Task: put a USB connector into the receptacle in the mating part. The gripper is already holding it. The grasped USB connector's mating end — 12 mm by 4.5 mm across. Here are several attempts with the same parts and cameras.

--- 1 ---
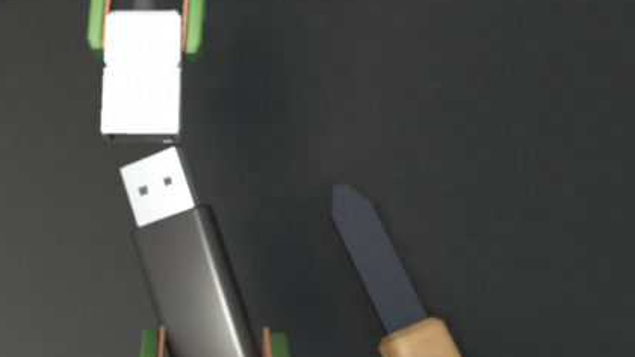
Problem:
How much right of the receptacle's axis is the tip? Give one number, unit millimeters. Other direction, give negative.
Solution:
2.0
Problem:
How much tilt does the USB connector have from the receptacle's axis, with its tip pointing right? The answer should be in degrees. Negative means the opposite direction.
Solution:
-19
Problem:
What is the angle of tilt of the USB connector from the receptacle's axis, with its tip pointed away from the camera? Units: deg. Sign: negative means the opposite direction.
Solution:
-3
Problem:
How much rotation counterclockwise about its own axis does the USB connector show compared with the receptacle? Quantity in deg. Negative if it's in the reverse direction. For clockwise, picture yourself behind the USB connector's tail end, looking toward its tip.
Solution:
20
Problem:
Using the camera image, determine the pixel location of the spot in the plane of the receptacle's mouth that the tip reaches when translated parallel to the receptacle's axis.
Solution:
[151, 136]

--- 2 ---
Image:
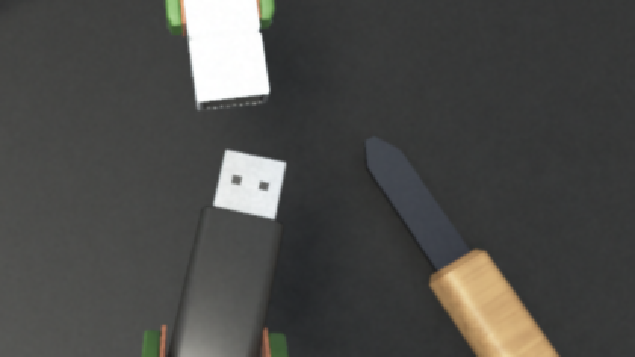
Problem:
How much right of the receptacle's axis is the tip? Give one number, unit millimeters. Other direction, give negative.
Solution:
2.8
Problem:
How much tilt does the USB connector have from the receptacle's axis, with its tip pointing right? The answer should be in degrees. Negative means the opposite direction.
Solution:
19
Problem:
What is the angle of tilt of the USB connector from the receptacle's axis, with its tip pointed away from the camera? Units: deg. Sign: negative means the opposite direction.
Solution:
7
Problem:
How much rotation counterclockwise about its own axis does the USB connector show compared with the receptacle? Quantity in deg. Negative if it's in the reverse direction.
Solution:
0
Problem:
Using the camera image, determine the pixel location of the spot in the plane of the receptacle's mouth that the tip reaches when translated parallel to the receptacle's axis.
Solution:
[245, 92]

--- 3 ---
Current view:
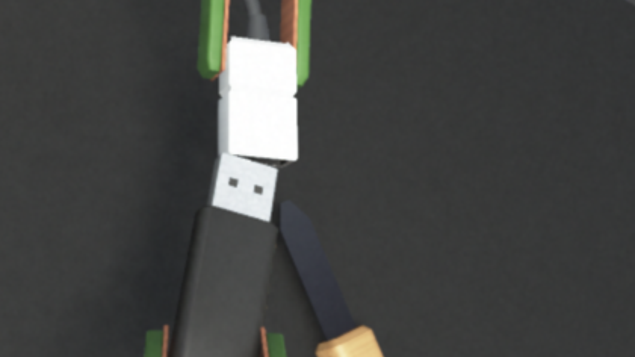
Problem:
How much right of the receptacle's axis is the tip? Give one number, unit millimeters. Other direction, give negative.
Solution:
-2.3
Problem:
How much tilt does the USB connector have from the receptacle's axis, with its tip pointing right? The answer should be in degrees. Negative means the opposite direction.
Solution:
9
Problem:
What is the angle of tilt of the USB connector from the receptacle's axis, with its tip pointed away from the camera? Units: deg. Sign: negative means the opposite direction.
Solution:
11
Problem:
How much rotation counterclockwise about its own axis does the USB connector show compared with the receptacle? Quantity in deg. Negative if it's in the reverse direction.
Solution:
2
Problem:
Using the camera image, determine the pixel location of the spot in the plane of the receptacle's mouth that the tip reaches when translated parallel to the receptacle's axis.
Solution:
[246, 156]

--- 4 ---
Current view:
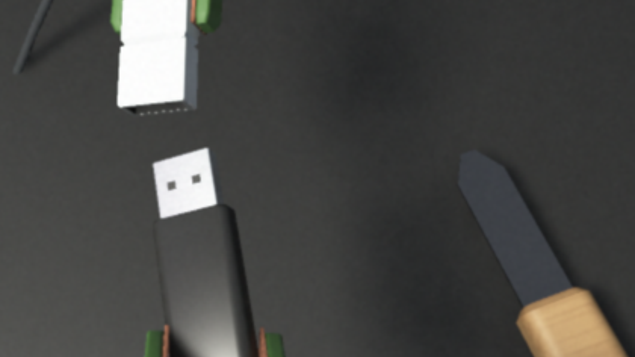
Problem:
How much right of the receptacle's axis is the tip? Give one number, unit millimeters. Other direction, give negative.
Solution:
5.9
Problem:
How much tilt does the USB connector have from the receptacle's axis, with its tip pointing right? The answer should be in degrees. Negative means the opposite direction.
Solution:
-10
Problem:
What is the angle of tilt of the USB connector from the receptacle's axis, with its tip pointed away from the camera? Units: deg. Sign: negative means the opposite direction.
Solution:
5
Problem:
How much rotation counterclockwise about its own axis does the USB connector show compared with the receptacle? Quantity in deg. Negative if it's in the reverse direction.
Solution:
1
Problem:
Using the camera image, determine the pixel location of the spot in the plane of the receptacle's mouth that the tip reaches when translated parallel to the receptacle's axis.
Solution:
[186, 105]
